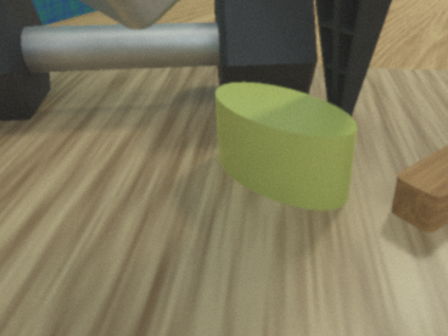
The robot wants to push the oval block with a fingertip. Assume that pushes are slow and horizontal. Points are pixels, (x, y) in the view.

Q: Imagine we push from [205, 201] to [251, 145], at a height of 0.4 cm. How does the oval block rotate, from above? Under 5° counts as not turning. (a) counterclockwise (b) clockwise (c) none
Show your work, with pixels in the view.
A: In the view, it goes mostly up.
The center of mass is at [280, 141]. Projected to the push's height, it's at [279, 166].
The push's line passes left of the center of mass.
Pushing up, left of the center of mass, turns it clockwise.
Answer: b
